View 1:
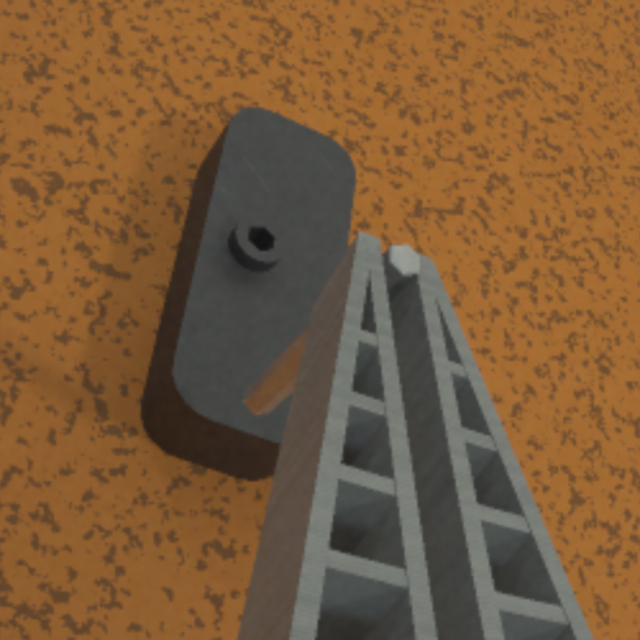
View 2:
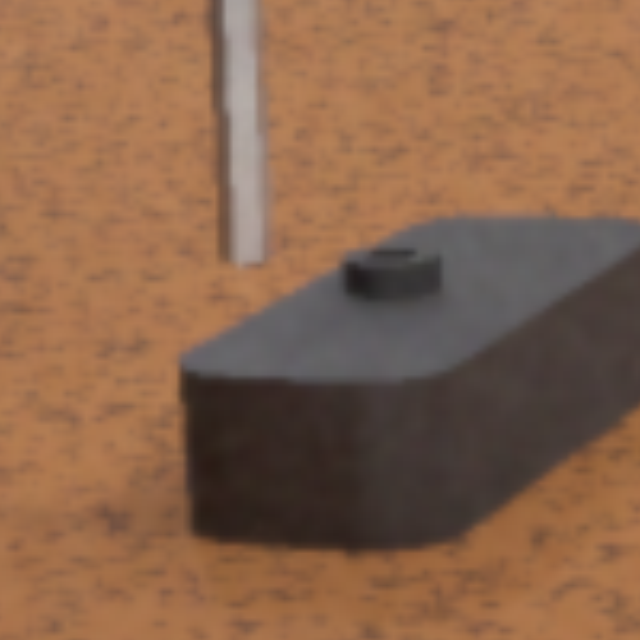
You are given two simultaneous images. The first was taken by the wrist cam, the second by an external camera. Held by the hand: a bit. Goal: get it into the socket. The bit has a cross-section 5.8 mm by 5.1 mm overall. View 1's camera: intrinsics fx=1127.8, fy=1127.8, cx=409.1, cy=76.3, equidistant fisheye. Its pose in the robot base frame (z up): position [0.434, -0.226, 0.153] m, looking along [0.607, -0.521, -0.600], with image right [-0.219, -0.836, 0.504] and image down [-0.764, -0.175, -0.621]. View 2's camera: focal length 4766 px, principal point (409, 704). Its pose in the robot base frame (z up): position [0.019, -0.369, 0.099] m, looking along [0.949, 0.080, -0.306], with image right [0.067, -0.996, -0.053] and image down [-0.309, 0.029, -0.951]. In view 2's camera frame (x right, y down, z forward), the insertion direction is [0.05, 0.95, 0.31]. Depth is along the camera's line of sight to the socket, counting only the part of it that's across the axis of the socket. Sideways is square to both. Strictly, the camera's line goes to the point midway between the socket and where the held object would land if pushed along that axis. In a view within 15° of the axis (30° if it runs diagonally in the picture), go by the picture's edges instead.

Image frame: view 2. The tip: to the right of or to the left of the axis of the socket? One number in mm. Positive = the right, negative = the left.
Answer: -16

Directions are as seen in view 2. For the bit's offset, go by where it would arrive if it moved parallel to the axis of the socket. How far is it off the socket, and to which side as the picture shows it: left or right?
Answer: 16 mm to the left

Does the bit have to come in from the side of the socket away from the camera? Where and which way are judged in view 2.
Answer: No

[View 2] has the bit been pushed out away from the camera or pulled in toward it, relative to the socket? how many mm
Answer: pulled in toward the camera, 40 mm
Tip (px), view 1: (256, 401)
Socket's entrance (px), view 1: (261, 238)
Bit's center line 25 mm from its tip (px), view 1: (323, 337)
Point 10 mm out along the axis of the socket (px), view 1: (282, 211)
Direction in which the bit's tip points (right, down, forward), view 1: [-0.52, 0.61, 0.59]
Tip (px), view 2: (246, 261)
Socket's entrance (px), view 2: (391, 254)
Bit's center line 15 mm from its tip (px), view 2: (240, 122)
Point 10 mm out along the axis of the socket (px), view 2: (386, 168)
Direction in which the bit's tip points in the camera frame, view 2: [0.03, 0.95, 0.31]
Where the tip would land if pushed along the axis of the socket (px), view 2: (251, 343)
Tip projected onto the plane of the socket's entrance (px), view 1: (236, 421)
